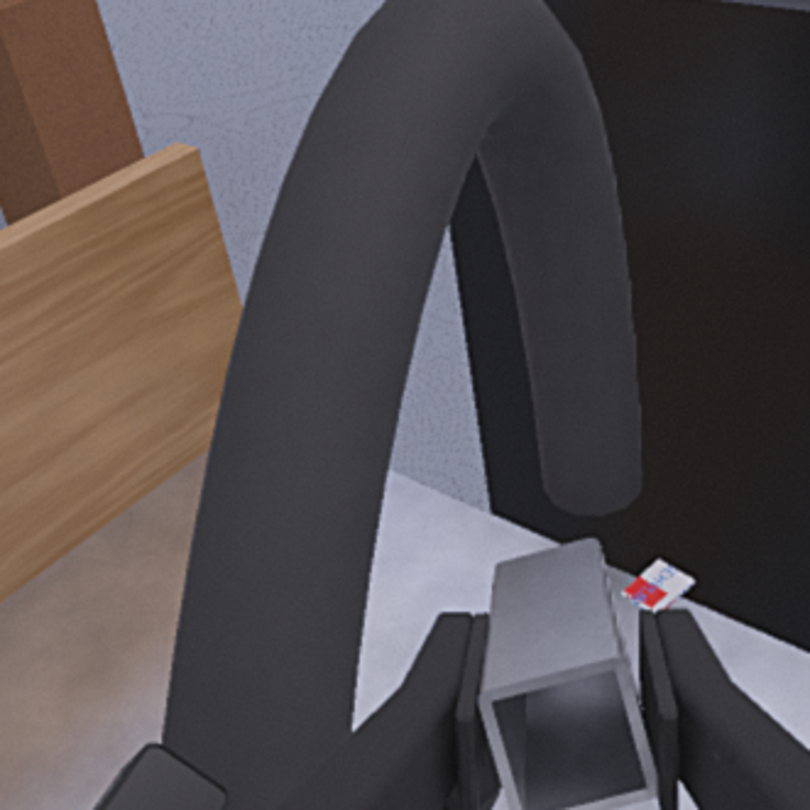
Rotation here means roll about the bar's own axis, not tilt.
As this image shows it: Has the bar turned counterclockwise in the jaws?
yes
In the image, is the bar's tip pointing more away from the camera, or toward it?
away
